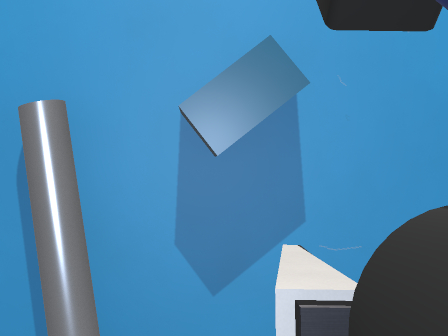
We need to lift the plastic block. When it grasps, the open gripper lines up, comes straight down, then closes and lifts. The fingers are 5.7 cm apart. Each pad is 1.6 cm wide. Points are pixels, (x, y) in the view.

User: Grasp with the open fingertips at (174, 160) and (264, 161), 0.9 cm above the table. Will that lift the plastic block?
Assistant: No.
